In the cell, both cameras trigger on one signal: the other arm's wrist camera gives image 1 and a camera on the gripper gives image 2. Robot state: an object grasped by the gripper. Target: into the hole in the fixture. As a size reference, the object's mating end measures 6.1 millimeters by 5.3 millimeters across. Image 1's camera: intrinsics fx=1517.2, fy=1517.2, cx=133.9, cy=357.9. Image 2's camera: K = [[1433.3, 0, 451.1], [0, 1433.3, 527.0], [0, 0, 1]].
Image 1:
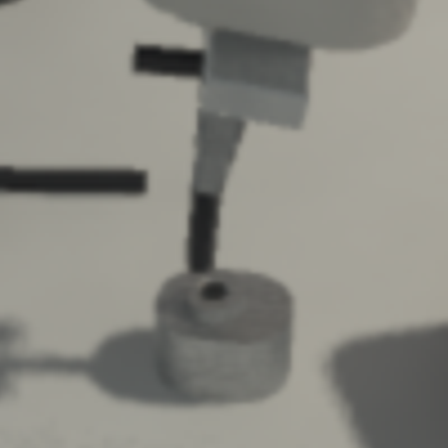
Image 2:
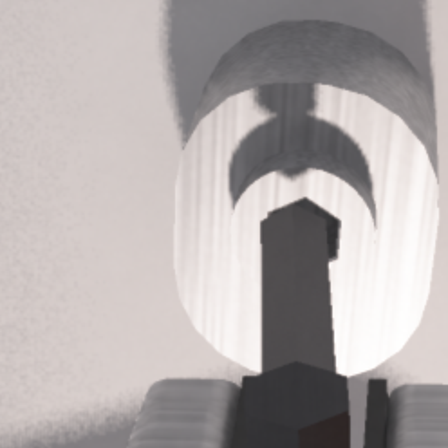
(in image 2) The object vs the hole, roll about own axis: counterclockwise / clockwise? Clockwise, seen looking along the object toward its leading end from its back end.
counterclockwise
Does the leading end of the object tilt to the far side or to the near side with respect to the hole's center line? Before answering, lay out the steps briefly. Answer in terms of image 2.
If it were straight, the object would be seen about 26° from end-on
It's seen about 29° from end-on
Its back end leans 29 - 26 = 3° to the far side, so its leading end points to the near side
Final answer: near side
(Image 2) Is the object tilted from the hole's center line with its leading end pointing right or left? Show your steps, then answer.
Leading end at [293, 234]
20 mm back along its center line: [299, 371]
If it were straight, that would be at [273, 356]
The difference has a component of 27.6 px right
At about 14.07 px/mm, that's 27.6 / 14.07 = 2.0 mm
Its back end leans asin(2.0 / 20) = 6° that way, so its leading end points left
Final answer: left
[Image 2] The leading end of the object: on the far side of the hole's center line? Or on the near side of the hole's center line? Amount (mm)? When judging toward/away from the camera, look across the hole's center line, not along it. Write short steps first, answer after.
Image 2: leading end at [293, 234], hole at [303, 236]
Image 1: leading end at [199, 267], hole at [213, 289]
Let g be the gap along the axis, d the offset away from image 2's camera, and s the offset to the right in image 2
s ≈ -0.8 mm
In image 2 it looks 0.0 mm out along the axis: 0.43 g + 0.9 d + 0.01 s = 0.0
In image 1 it looks 4.5 mm out along the axis: 0.77 g - 0.15 d + 0.62 s = 4.5
Solving: g = 5.9 mm, d = -2.8 mm
Final answer: near side, 2.8 mm
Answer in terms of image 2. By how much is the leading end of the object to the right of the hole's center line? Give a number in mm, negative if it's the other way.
-0.8
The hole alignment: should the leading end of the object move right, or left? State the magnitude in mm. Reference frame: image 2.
right, 0.8 mm
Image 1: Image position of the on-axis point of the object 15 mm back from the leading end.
[205, 204]
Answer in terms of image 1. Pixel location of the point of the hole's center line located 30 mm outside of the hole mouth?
[215, 170]
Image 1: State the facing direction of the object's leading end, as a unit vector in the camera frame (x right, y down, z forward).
[-0.05, 0.79, 0.61]
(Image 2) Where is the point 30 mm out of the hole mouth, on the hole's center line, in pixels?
[274, 422]
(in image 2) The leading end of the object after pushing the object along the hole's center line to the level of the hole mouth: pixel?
[298, 204]
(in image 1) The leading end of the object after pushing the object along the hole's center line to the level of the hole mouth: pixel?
[199, 290]
